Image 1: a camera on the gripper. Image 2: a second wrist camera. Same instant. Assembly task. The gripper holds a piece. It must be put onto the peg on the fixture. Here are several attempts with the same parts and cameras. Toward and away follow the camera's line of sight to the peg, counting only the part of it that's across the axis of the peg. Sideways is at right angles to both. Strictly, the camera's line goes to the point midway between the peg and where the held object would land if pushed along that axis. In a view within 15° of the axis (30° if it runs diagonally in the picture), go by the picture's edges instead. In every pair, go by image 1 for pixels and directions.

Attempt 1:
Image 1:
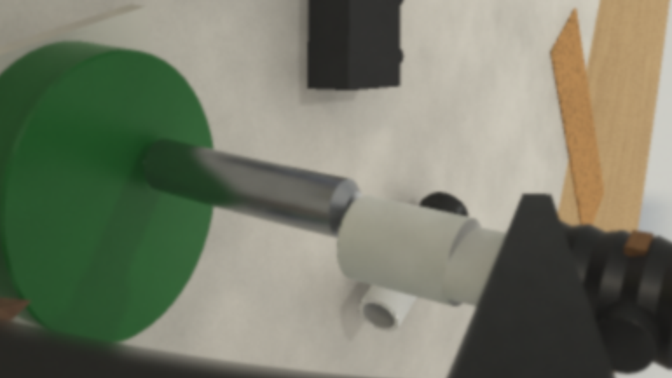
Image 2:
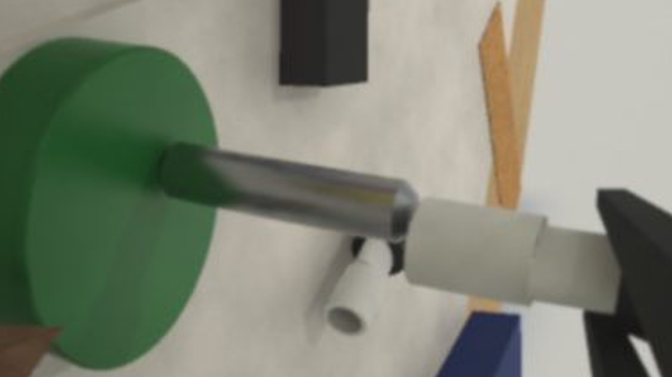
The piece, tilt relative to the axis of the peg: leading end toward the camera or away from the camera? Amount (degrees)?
0°
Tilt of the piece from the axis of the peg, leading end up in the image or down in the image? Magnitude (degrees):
up, 1°

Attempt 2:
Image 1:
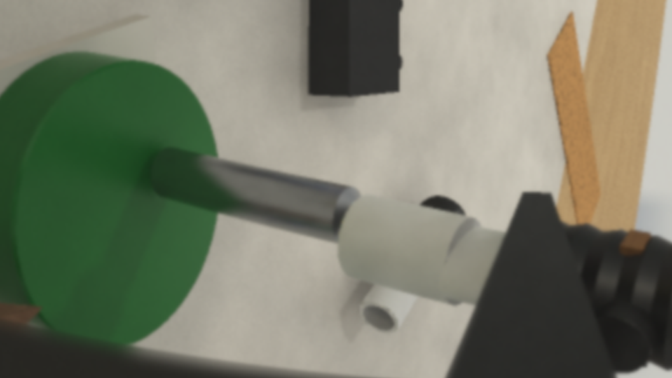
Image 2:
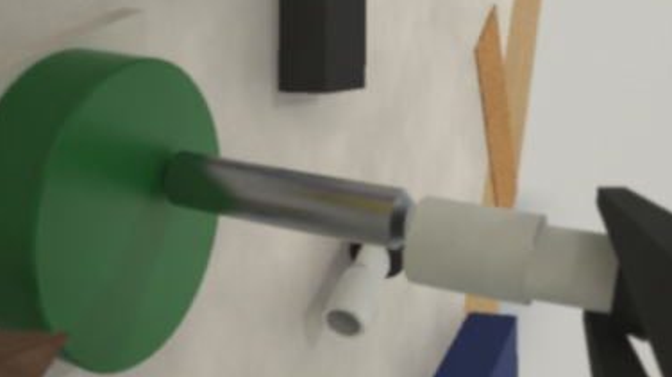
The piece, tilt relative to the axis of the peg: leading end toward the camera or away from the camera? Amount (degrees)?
away, 3°
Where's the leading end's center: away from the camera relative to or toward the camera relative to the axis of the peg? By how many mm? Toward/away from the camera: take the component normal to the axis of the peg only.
toward, 2.6 mm
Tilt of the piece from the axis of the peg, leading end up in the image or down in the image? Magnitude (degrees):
up, 2°

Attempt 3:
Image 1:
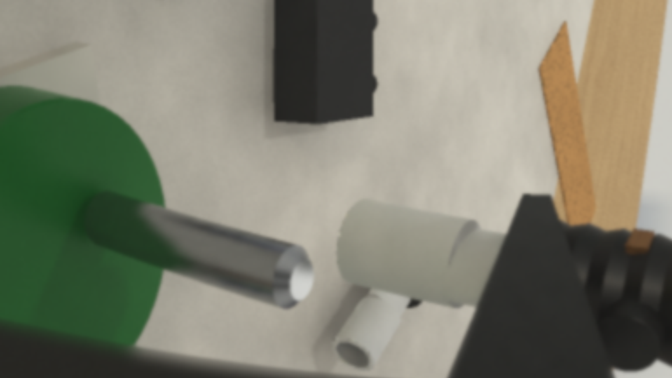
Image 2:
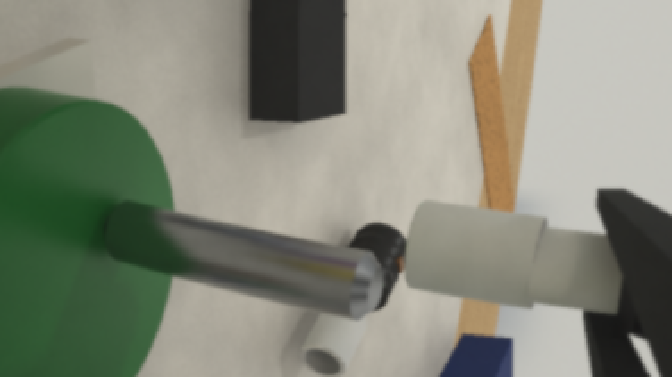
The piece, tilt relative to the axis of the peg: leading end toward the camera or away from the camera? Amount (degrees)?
0°
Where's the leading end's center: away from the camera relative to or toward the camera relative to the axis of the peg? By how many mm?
away, 11.9 mm
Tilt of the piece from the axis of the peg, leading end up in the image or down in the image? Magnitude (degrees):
0°

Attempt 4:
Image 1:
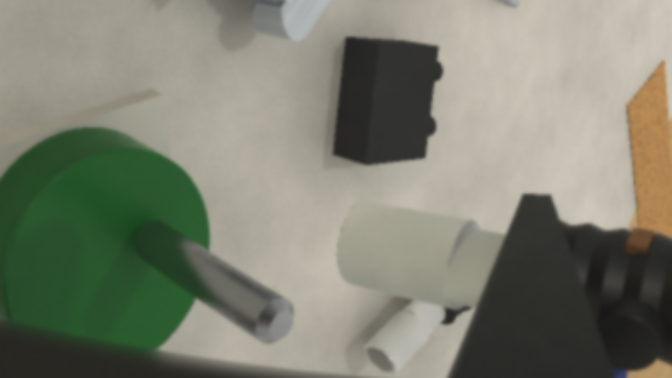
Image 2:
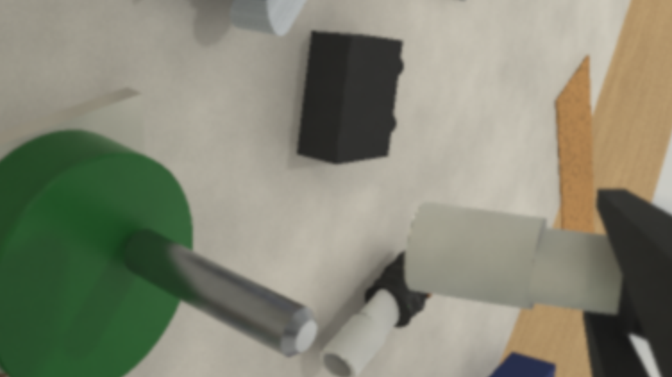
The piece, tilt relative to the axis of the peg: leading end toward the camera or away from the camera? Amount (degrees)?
toward, 6°
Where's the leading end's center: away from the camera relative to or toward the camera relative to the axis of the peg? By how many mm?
toward, 20.3 mm
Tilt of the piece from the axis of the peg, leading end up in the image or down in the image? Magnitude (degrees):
down, 12°
